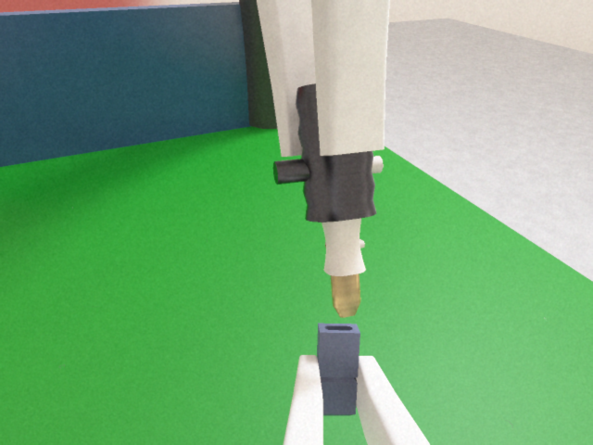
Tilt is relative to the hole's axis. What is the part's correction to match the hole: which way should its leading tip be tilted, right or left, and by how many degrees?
Left, 7 degrees

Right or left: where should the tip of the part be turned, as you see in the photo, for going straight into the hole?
left

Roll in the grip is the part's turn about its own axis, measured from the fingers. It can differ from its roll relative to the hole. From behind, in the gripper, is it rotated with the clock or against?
with

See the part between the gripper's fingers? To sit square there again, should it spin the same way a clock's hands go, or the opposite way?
It should spin the opposite way to a clock's hands, by 14°.

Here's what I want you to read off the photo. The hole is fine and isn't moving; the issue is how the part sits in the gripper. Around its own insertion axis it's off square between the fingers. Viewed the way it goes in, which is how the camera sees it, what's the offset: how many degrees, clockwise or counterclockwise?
14 degrees clockwise

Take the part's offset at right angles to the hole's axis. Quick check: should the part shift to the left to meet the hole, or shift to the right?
It should shift to the left.

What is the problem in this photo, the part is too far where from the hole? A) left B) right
B

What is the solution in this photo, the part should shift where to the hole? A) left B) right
A

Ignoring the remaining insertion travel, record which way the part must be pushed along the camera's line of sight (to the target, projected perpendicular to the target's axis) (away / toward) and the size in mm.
Away, 8.7 mm

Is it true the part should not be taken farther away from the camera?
No

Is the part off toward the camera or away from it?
toward

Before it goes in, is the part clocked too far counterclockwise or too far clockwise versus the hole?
counterclockwise
